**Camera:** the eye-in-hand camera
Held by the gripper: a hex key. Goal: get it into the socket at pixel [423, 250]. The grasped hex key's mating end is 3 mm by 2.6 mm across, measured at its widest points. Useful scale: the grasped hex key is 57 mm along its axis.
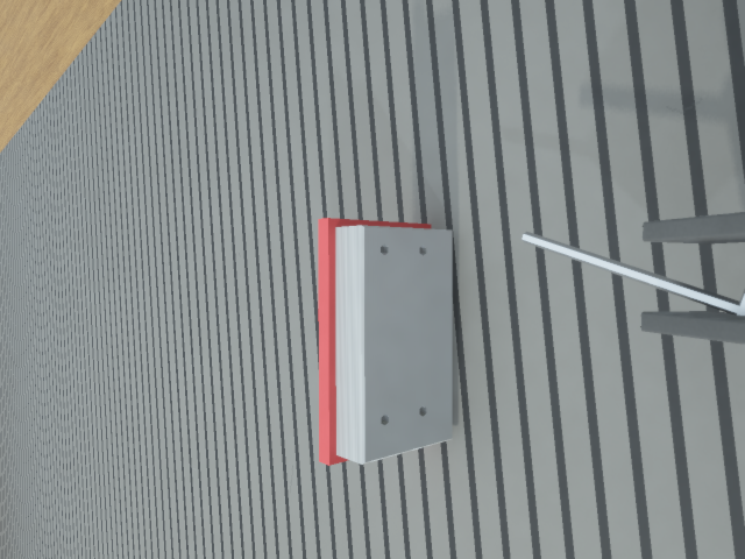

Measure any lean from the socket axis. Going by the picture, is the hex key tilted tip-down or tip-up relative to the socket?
tip-up
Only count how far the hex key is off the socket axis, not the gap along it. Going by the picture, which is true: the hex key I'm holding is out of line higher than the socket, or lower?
higher
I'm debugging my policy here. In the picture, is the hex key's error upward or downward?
Upward
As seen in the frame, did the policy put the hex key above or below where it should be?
Above
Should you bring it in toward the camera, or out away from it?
Out away from it
